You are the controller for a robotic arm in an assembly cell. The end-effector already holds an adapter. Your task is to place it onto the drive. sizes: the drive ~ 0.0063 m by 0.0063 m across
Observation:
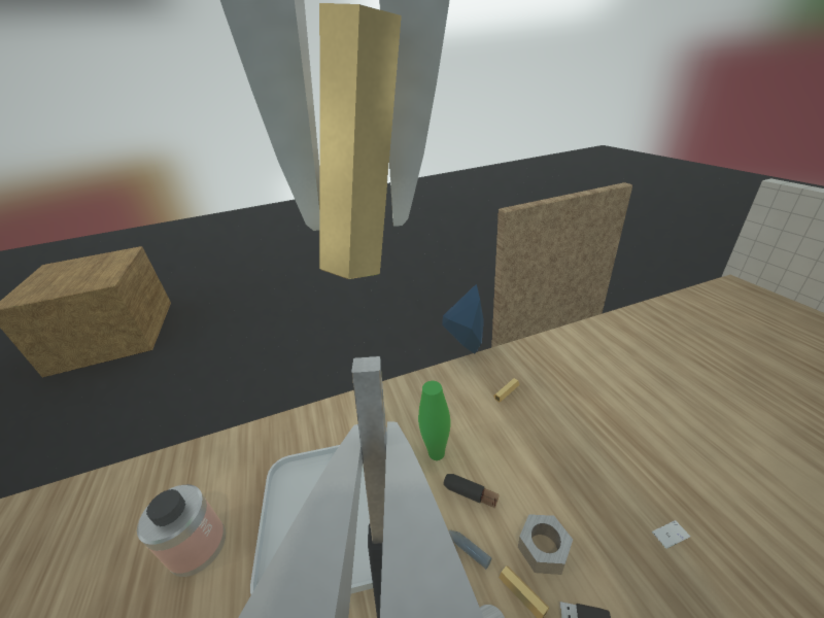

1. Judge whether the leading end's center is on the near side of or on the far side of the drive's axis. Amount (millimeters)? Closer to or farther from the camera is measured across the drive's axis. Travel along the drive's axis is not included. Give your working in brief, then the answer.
Leading end at (351, 265), drive at (366, 364)
Gap along the axis ≈ 25.0 mm
Pushed straight on, it lands at (363, 375)
Its miss has a component of 10.5 px to the near side
Scale that way ≈ 2.36 px/mm
Offset = 10.5 / 2.36 = 4.4 mm
Answer: 4.4 mm to the near side

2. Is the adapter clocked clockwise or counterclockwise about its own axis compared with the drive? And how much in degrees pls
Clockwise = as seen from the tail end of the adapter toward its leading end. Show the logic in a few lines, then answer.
Across its leading end, its midline runs from (322, 263) to (379, 268)
Matched to the drive, that would run from (322, 263) to (379, 268)
So it's rolled about 0°
Answer: 0 degrees

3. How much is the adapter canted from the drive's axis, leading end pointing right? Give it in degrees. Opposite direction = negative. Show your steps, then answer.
Leading end at (351, 265)
30 mm back along its center line: (358, 88)
If it were straight, that would be at (332, 89)
The difference has a component of 25.9 px right
At about 6.32 px/mm, that's 25.9 / 6.32 = 4.1 mm
Its tail end leans asin(4.1 / 30) = 8° that way, so its leading end points left
Answer: -8

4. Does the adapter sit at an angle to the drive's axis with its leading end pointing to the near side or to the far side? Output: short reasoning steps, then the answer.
If it were straight, the adapter would be seen about 74° from end-on
It's seen about 66° from end-on
Its tail end leans 74 - 66 = 8° to the near side, so its leading end points to the far side
Answer: far side

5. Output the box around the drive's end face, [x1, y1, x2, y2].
[351, 356, 380, 372]

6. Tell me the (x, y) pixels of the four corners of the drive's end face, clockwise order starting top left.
(353, 358), (380, 356), (379, 370), (351, 372)
